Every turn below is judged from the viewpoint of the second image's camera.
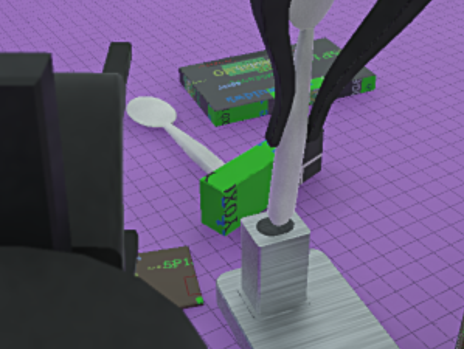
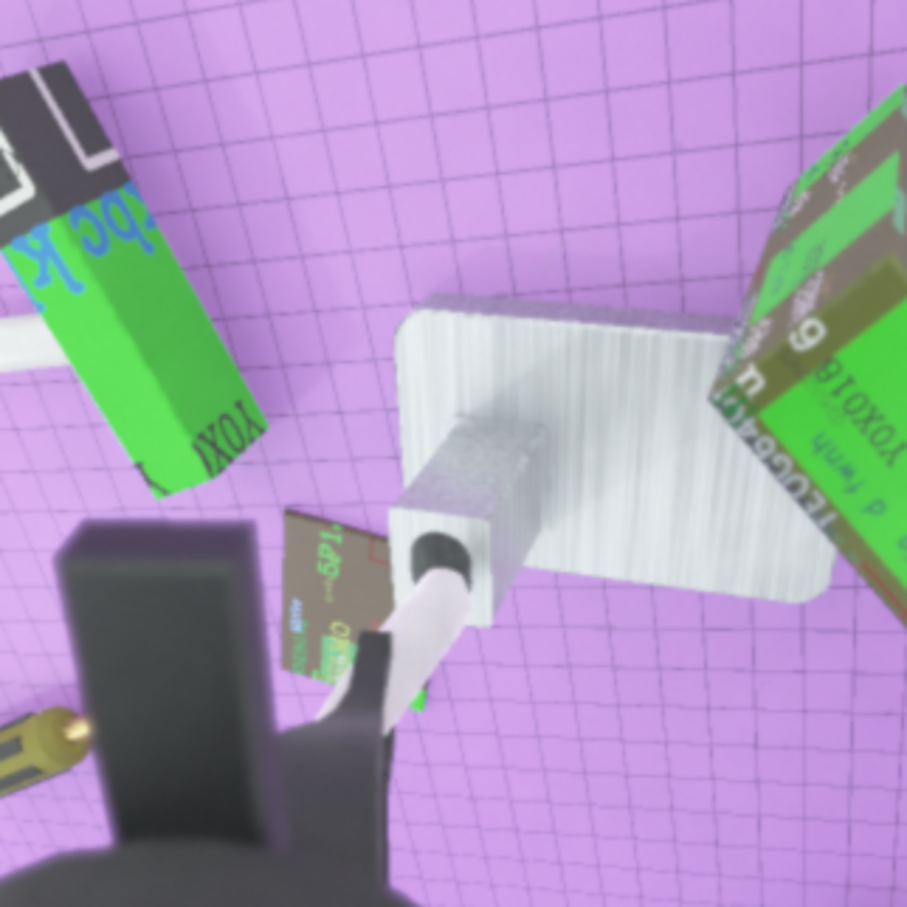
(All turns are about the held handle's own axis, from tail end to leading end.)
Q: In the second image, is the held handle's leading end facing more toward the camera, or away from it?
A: Away
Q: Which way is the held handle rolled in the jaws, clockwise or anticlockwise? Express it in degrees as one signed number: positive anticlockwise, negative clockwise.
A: 20
